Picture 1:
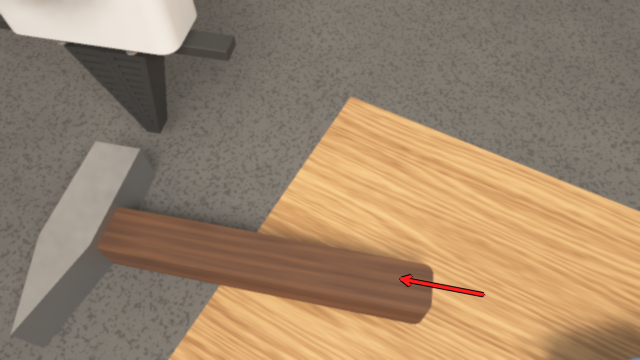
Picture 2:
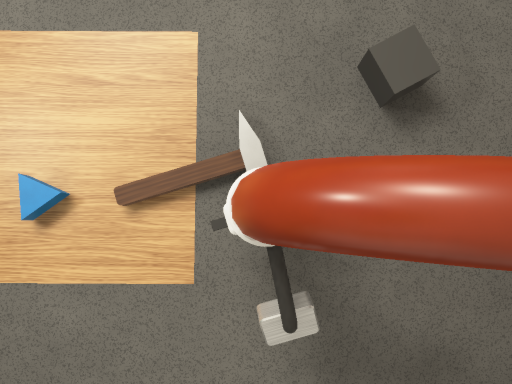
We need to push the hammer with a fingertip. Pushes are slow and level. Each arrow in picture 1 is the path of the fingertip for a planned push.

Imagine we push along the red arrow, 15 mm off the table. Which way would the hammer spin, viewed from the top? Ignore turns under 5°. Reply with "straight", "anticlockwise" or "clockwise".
straight
